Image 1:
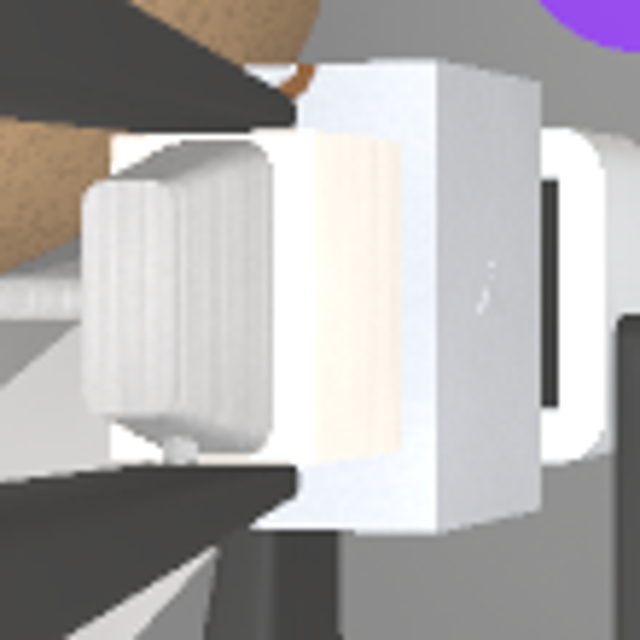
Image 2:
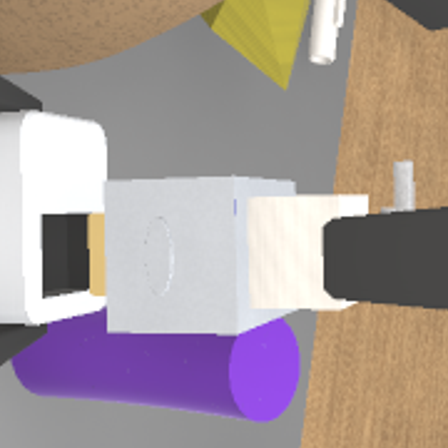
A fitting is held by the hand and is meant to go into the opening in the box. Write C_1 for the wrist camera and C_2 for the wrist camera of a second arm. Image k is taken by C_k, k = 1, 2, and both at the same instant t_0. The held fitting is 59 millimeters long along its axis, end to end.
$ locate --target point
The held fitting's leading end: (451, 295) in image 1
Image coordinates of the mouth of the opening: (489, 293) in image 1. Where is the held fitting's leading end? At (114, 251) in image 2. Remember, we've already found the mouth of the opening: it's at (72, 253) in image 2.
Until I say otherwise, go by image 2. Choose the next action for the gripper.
It's lined up and straight, so push it straight in.

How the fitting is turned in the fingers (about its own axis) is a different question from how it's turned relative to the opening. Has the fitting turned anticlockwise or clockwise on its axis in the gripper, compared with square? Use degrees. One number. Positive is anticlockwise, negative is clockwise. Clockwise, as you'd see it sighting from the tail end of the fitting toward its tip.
0
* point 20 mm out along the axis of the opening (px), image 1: (405, 296)
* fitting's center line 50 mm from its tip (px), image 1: (191, 297)
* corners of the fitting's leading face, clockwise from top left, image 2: (88, 215), (137, 214), (138, 284), (90, 293)
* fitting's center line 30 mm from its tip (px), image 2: (264, 249)
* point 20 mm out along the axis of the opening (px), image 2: (167, 251)
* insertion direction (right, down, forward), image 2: [-0.95, 0.03, 0.32]
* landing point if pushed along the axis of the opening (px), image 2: (72, 252)
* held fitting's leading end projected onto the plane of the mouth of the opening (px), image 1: (488, 294)
